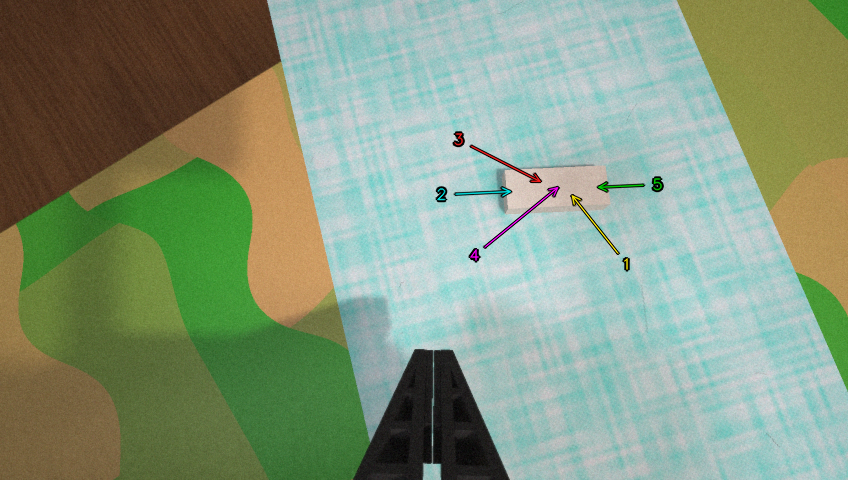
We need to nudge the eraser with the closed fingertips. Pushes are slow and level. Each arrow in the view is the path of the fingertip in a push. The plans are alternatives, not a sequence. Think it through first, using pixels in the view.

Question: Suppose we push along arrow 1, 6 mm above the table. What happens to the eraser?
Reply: Center of mass: (554, 190)
Path: (618, 253) to (572, 195)
Looking along the push, its line passes 6 mm right of the center of mass.
Pushing on the right turns it counterclockwise.
Answer: It slides, and turns counterclockwise by about 15° (seen from above).

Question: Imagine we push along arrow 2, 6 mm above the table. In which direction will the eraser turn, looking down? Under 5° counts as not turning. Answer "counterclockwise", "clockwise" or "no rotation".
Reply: Center of mass: (554, 190)
Path: (455, 194) to (510, 191)
The line of the push goes through the center of mass.
That leaves almost no lever to turn it.
Answer: no rotation
